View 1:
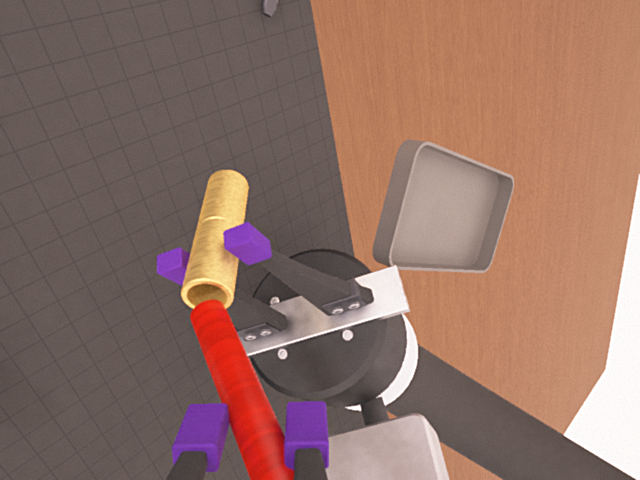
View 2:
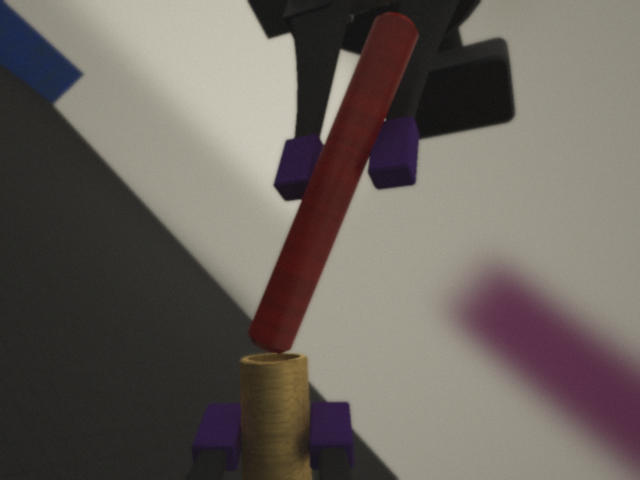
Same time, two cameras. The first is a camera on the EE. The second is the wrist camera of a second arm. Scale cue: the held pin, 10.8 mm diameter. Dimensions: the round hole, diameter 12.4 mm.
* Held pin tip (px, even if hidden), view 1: [206, 309]
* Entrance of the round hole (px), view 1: [207, 297]
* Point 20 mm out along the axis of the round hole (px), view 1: [196, 352]
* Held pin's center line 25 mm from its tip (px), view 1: [232, 370]
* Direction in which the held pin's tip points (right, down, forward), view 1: [-0.45, -0.56, 0.70]
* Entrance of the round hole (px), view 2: [274, 357]
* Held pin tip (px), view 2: [267, 346]
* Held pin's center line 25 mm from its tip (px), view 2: [307, 246]
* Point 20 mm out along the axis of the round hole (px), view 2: [271, 272]
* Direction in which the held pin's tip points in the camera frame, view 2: [-0.38, 0.93, 0.01]
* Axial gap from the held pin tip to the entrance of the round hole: 2.8 mm
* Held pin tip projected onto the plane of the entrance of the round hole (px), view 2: [267, 358]
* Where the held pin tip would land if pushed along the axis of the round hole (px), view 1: [207, 302]

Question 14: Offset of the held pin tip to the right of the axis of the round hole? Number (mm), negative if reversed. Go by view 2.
-1.5

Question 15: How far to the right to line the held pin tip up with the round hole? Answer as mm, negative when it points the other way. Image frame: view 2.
+1.5

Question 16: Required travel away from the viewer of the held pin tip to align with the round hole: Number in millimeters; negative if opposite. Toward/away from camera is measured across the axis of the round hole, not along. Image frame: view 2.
+2.2

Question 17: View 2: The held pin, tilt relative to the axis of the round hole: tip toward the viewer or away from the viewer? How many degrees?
10 degrees away

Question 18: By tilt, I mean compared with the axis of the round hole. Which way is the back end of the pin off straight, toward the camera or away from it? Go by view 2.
Toward the camera, by 10°.

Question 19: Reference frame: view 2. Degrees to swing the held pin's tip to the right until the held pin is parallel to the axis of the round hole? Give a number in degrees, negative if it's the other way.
+23

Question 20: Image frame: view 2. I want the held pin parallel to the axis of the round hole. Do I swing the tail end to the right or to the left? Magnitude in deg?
23 degrees left
